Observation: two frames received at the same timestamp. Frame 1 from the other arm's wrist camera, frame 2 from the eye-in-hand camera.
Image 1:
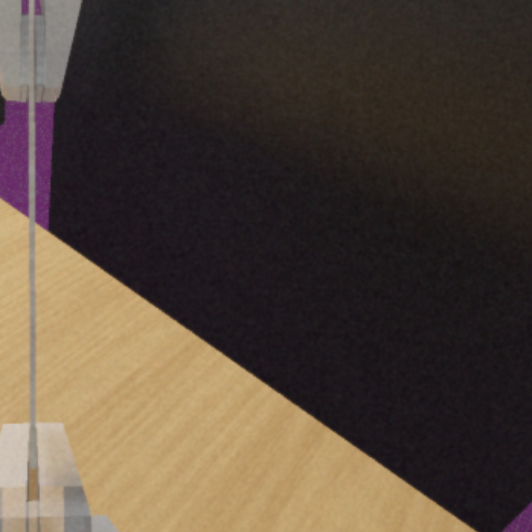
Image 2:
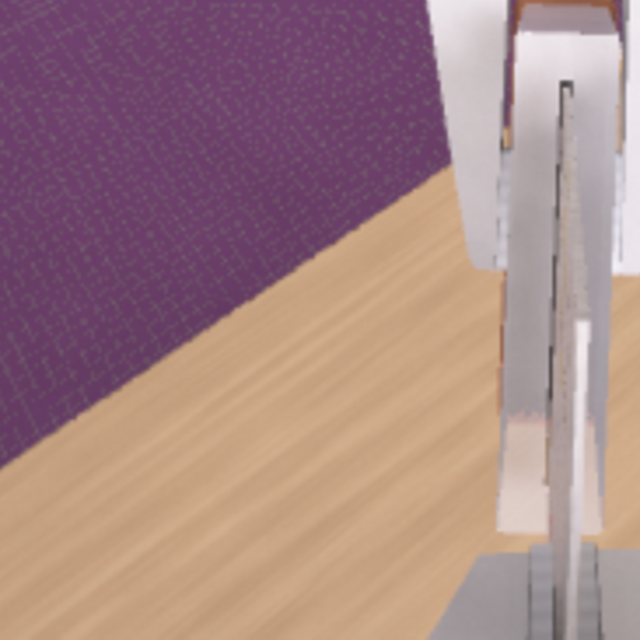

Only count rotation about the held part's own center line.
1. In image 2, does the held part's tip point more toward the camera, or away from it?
Away
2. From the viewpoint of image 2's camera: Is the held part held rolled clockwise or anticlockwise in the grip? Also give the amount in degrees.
3.2 degrees clockwise
